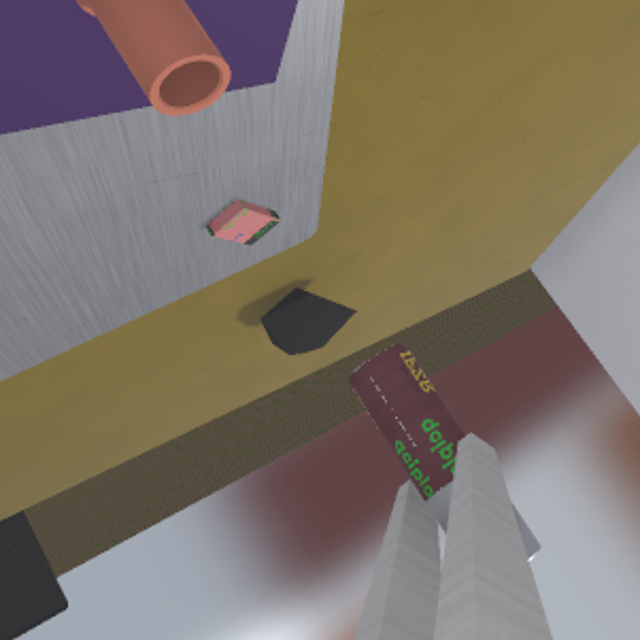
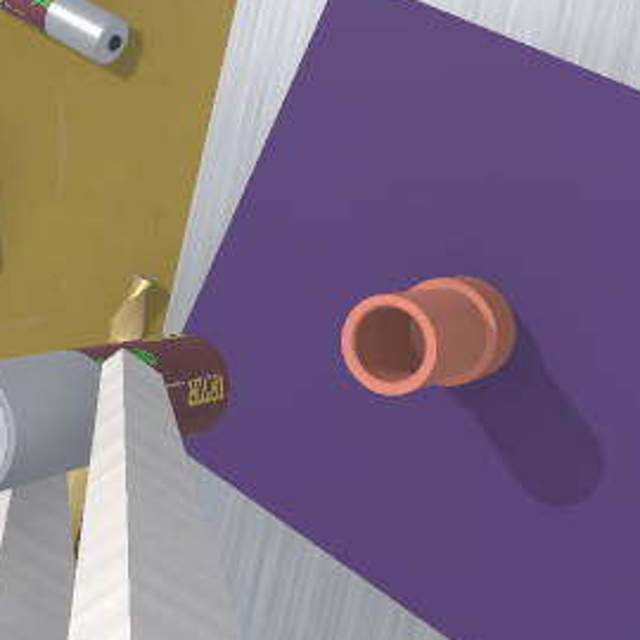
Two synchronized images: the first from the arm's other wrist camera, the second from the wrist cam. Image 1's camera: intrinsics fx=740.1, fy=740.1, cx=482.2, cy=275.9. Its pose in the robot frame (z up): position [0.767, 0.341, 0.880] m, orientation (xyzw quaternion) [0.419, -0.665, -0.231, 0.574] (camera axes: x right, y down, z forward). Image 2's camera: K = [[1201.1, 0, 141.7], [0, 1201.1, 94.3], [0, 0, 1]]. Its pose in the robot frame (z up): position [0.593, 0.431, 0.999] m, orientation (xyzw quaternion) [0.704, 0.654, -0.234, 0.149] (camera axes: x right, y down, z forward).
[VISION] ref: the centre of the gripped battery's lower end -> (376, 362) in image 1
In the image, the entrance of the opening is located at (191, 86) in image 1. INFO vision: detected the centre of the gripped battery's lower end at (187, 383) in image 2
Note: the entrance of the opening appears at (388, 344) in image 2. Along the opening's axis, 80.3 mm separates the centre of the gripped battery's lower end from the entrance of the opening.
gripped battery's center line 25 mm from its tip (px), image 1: (442, 462)
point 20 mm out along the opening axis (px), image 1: (232, 149)
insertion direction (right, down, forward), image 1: [-0.57, -0.79, 0.23]
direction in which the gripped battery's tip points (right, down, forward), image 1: [-0.57, -0.79, 0.23]
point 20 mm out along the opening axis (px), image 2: (350, 353)
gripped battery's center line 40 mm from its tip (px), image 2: (17, 420)
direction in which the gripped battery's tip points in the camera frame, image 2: [0.52, 0.10, 0.85]
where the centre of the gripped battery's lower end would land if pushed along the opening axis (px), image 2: (384, 340)
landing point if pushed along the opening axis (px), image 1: (195, 86)
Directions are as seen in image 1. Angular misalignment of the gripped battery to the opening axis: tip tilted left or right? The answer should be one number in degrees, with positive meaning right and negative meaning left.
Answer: 0
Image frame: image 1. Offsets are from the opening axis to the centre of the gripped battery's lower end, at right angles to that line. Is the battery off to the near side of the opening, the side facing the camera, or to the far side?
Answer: far
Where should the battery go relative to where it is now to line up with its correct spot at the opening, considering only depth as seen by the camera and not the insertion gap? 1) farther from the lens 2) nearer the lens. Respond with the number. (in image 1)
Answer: 2
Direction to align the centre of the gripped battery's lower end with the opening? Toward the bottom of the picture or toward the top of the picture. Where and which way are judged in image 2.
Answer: down
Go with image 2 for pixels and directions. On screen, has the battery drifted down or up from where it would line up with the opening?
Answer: Up
